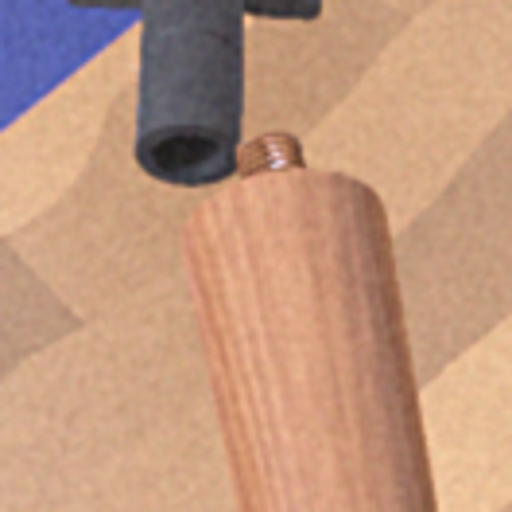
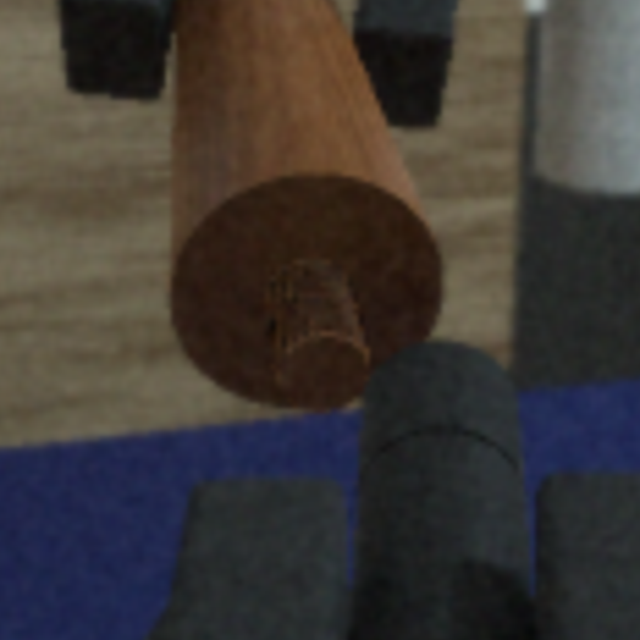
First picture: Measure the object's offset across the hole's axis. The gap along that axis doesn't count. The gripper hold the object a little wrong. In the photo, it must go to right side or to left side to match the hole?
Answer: Left side
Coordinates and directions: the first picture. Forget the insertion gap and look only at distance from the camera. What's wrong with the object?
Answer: Too close to the camera.
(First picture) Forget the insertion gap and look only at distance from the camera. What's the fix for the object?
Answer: Move it away from the camera.
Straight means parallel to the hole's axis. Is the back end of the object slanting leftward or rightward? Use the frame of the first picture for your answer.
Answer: It slants rightward.
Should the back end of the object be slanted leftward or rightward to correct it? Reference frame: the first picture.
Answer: It should be slanted leftward.
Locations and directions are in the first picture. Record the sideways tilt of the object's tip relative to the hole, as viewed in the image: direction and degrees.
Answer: Left, 9°
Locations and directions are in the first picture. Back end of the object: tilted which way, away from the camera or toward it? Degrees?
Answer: Toward the camera, 4°
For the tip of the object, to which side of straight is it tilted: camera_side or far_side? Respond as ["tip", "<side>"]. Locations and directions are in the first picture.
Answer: ["tip", "far_side"]
